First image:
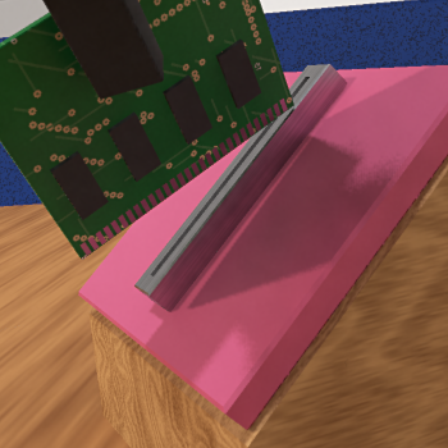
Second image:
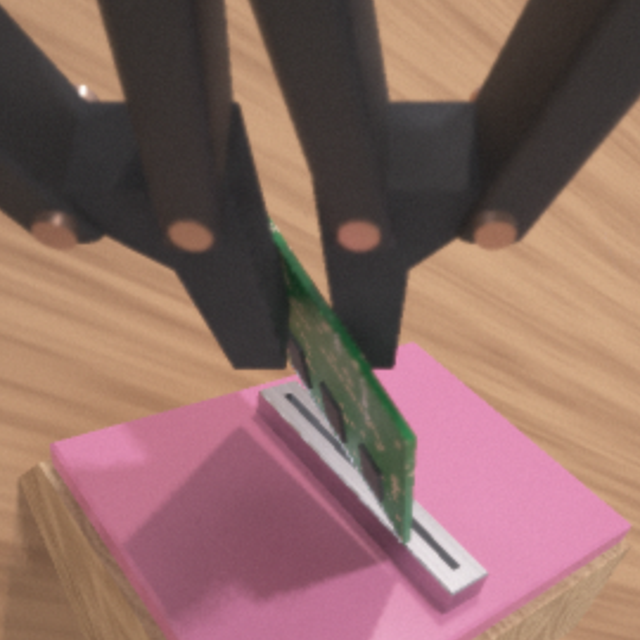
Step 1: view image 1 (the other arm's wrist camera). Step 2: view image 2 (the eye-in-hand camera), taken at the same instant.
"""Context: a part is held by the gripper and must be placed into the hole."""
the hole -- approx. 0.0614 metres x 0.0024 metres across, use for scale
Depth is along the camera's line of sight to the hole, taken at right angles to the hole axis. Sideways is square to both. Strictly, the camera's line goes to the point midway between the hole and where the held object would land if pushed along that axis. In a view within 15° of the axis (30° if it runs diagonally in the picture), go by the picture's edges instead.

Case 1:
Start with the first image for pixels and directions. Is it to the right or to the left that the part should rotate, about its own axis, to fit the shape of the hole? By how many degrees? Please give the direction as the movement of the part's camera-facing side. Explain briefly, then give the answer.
Across its leading end, its midline runs from x=84, y=256 to x=289, y=106
Matched to the hole, that would run from x=91, y=262 to x=281, y=102
So it's rolled about 6° to the left
Answer: right, 6°
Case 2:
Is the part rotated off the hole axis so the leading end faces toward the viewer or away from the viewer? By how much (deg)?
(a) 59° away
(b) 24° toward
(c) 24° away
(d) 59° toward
c
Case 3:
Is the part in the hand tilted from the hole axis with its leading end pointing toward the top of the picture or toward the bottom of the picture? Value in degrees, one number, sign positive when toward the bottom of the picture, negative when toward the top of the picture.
17
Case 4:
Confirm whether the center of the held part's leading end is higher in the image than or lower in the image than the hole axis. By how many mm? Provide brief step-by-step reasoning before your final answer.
Leading end at x=191, y=178, hole at x=232, y=173
Gap along the axis ≈ 8.7 mm
Pushed straight in, it lands at x=217, y=202
Its miss has a component of 31.2 px toward the bottom of the picture
Scale that way ≈ 4.26 px/mm
Offset = 31.2 / 4.26 = 7.3 mm
Answer: lower, 7.3 mm
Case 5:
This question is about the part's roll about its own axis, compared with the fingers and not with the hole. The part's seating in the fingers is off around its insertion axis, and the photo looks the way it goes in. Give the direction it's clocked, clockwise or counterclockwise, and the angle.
counterclockwise, 31°
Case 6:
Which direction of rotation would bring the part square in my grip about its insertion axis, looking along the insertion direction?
Clockwise
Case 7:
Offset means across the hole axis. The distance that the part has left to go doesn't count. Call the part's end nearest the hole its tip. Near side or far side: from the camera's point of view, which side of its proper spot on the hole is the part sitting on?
Near side
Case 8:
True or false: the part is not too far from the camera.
True
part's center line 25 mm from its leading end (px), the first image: x=150, y=95
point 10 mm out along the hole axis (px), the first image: x=202, y=146
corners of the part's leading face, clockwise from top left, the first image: x=82, y=254, x=287, y=105, x=291, y=108, x=86, y=257
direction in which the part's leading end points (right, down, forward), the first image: [0.25, 0.64, 0.73]
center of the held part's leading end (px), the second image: x=333, y=426
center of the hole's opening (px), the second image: x=364, y=473
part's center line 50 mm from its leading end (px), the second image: x=302, y=281
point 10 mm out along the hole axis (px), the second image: x=373, y=439
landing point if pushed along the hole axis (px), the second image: x=327, y=456
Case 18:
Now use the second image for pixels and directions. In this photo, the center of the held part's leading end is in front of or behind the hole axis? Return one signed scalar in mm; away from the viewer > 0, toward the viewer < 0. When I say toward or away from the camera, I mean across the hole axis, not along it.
2.8
